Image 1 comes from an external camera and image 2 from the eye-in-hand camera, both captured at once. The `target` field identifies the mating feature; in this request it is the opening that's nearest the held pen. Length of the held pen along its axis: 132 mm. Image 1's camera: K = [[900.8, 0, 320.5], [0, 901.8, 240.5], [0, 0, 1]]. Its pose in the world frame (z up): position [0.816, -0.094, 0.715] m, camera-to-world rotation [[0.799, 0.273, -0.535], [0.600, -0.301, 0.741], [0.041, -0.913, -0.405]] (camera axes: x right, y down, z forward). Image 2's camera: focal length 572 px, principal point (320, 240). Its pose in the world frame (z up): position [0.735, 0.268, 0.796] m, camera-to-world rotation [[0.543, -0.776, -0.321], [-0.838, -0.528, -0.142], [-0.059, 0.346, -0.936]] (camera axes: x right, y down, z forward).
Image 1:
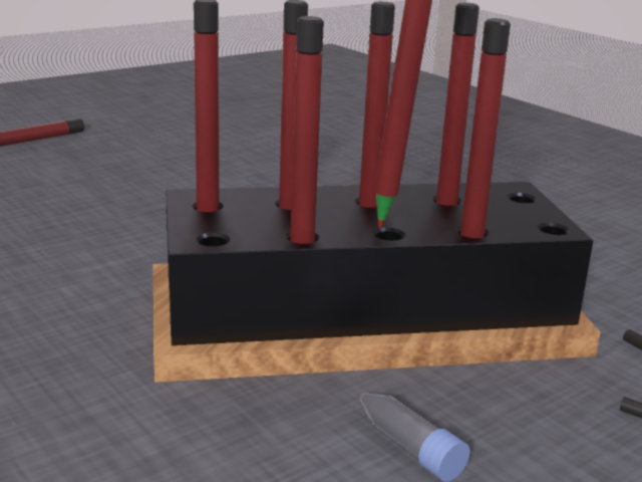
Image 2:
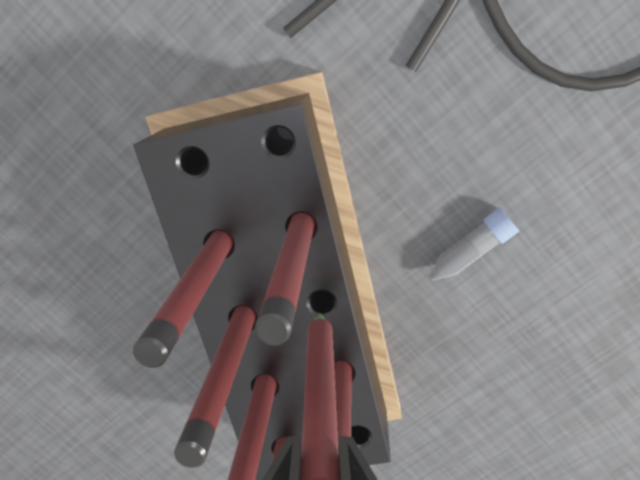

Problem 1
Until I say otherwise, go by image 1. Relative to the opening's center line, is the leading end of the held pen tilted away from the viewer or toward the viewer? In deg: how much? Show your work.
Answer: Leading end at (380, 227)
50 mm back along its center line: (398, 118)
If it were straight, that would be at (388, 115)
The difference has a component of 1.9 px toward the viewer
At about 0.67 px/mm, that's 1.9 / 0.67 = 2.8 mm
Its rear end leans asin(2.8 / 50) = 3° that way, so its leading end points away from the viewer
Answer: 3° away
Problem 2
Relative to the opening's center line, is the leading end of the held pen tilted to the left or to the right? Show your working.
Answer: Leading end at (380, 227)
50 mm back along its center line: (398, 118)
If it were straight, that would be at (388, 115)
The difference has a component of 10.5 px to the right
At about 2.44 px/mm, that's 10.5 / 2.44 = 4.3 mm
Its rear end leans asin(4.3 / 50) = 5° that way, so its leading end points to the left
Answer: left
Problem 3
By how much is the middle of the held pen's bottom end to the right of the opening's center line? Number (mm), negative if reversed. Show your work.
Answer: Leading end at (380, 227), opening at (389, 234)
Gap along the axis ≈ 2.7 mm
Pushed straight in, it lands at (379, 232)
Its miss has a component of 9.5 px to the left
Scale that way ≈ 2.3 px/mm
Offset = 9.5 / 2.3 = 4.1 mm
Answer: -4.1
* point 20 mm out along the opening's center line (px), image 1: (392, 190)
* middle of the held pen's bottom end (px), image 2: (320, 314)
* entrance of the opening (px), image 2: (322, 303)
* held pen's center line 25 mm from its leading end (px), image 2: (320, 337)
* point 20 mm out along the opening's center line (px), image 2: (319, 324)
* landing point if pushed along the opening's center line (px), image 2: (320, 311)
